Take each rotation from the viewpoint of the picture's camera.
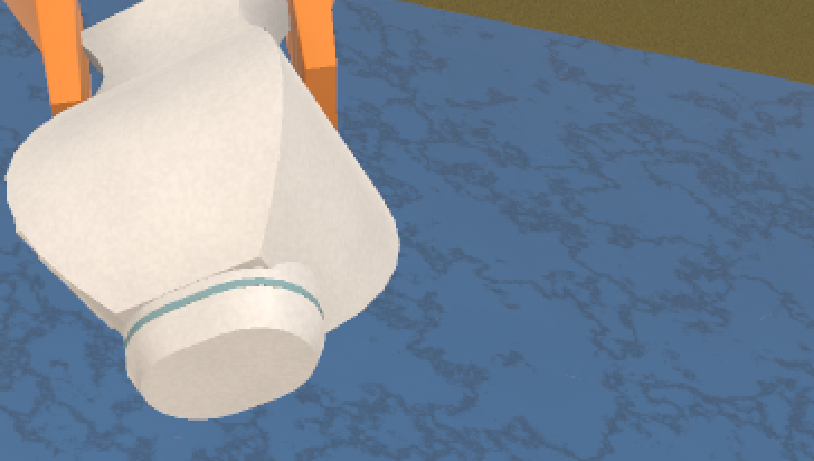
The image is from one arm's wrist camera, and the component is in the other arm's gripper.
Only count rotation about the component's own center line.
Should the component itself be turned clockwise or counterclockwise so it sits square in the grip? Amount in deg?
clockwise, 23°
